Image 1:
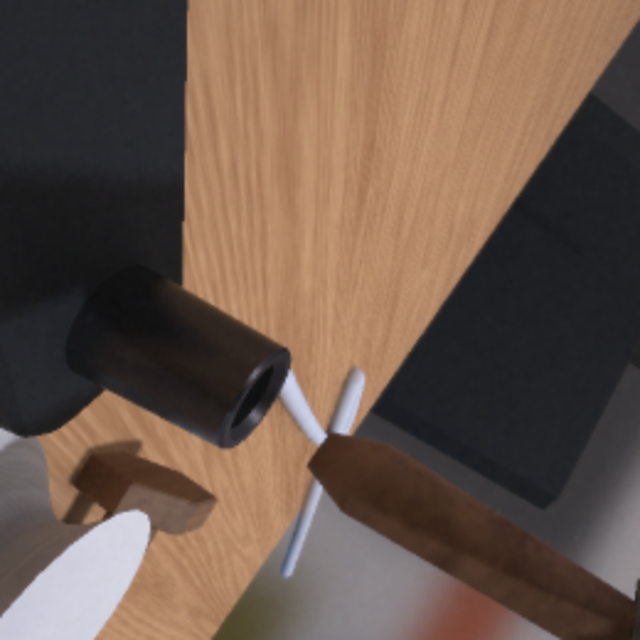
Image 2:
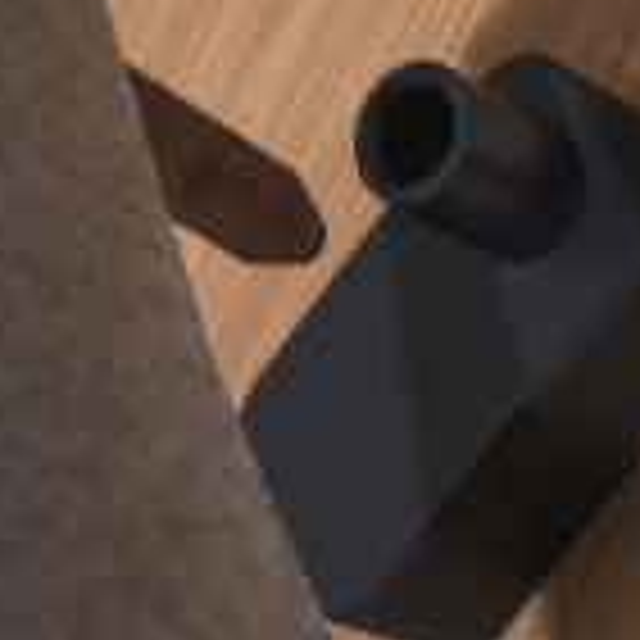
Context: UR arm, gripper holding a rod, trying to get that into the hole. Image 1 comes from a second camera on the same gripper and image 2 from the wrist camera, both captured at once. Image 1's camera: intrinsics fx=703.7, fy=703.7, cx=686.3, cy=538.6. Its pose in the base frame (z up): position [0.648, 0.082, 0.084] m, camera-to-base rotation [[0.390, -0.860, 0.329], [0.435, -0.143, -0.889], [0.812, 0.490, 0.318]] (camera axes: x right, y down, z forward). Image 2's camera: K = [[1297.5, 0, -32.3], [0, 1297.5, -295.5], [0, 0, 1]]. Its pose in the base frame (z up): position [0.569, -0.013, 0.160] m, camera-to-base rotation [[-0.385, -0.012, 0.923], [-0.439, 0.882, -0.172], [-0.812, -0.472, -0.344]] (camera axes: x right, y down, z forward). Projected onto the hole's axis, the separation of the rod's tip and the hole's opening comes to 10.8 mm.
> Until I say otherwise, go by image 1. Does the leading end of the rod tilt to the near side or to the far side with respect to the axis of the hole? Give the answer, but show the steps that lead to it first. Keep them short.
Leading end at [319, 449]
30 mm back along its center line: [543, 586]
If it were straight, that would be at [554, 576]
The difference has a component of 3.9 px to the far side
At about 1.48 px/mm, that's 3.9 / 1.48 = 2.6 mm
Its tail end leans asin(2.6 / 30) = 5° that way, so its leading end points to the near side
Answer: near side
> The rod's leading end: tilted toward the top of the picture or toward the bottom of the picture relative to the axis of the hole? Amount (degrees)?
3° up
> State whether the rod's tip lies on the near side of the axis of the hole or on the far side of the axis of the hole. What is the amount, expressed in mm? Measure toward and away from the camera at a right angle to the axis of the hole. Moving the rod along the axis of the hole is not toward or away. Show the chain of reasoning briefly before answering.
Image 1: leading end at [319, 449], hole at [258, 400]
Image 2: leading end at [306, 238], hole at [407, 129]
Let g be the gap along the axis, d the offset away from image 1's camera, and s the offset downward in image 1
s ≈ 1.6 mm
In image 1 it looks 7.3 mm out along the axis: 0.97 g + 0.23 d = 7.3
In image 2 it looks 13.0 mm across the axis (down is positive): -0.97 d - 0.26 s = 13.0
Solving: g = 10.8 mm, d = -13.8 mm
Answer: 13.8 mm to the near side
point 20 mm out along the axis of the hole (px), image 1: [408, 482]
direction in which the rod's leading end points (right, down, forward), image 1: [-0.75, -0.53, -0.39]
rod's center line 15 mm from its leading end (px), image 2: [193, 169]
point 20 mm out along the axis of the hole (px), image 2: [260, 53]
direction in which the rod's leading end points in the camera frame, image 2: [0.75, 0.55, 0.36]
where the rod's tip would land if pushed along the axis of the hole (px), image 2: [388, 276]
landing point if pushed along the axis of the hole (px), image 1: [220, 395]
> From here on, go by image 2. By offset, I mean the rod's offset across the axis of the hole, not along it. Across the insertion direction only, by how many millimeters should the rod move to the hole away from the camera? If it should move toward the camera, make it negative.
+4.3 mm
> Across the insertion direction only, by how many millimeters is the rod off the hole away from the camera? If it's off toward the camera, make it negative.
-4.3 mm
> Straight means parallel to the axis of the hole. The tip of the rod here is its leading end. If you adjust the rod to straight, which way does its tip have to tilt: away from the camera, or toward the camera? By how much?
Toward the camera, 2 degrees
